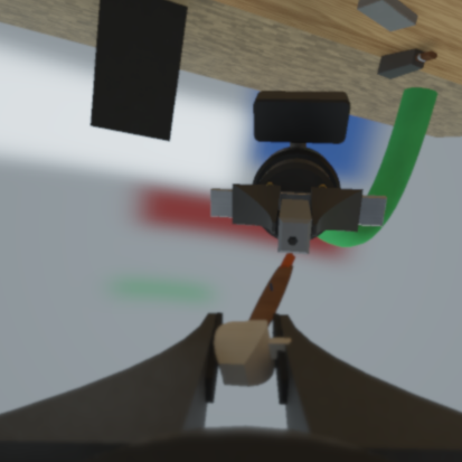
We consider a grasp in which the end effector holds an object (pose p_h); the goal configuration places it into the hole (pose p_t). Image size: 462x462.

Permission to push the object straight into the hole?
No. Swing the object's tail end 10 degrees to the right, pivoting on its tip. Twist it 13 degrees clockwise, as seen from its tail end. Move the object 1.0 mm to the right and 2.6 mm away from the viewer. Then guide it straight in.
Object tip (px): (290, 257)
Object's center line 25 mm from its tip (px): (276, 285)
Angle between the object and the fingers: 17 degrees
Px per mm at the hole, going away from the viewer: 2.0
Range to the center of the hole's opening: 15.3 cm
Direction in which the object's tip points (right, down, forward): [0.29, -0.28, 0.91]
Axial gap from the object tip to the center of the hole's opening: 26.2 mm
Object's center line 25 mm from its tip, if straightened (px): (289, 288)
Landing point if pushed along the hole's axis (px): (290, 235)
